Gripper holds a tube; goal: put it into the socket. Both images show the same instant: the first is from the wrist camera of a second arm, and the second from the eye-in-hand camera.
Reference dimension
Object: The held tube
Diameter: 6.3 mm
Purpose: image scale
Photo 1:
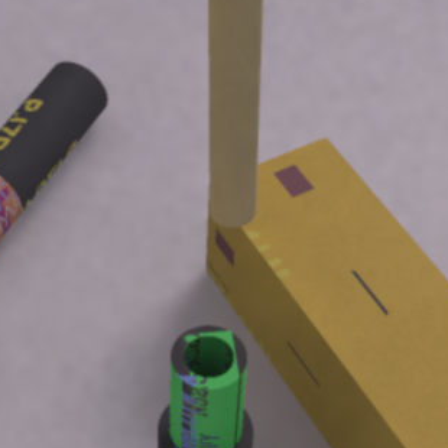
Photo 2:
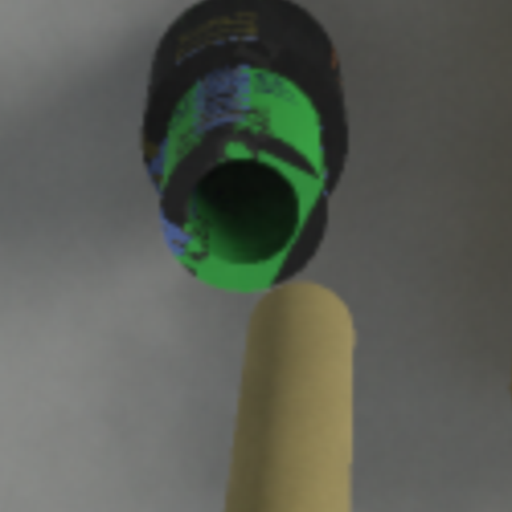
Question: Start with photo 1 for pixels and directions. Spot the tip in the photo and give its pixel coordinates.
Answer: [232, 209]
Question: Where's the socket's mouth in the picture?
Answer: [208, 356]
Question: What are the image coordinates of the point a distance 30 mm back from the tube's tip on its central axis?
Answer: [235, 47]
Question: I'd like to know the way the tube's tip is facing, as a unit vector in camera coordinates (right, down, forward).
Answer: [0.05, 0.66, 0.75]
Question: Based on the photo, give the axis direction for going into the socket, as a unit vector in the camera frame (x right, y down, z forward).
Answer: [0.02, 0.67, 0.74]
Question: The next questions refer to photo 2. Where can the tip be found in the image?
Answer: [300, 332]
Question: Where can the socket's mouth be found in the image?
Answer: [244, 211]
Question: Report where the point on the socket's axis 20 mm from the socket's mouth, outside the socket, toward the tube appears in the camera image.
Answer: [243, 293]
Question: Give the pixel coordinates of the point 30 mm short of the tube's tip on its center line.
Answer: [287, 506]
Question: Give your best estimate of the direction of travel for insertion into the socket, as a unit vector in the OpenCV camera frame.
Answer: [-0.01, -0.21, 0.98]
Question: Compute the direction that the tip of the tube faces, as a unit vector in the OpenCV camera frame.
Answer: [0.02, -0.20, 0.98]
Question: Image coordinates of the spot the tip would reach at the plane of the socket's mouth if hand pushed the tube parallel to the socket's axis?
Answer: [294, 200]
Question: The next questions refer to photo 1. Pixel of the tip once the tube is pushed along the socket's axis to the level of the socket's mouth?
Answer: [224, 342]
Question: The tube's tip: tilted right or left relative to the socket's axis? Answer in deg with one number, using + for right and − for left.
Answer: 2
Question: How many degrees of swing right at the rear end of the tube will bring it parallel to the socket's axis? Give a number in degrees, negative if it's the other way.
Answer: 2
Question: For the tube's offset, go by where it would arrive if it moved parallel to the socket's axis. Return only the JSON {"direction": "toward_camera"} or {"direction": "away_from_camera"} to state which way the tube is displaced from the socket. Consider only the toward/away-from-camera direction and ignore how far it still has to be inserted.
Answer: {"direction": "away_from_camera"}
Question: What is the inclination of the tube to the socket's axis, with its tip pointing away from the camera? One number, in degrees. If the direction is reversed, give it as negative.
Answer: 1
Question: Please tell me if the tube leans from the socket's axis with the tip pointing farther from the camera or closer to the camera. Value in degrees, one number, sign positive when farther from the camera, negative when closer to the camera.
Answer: 1
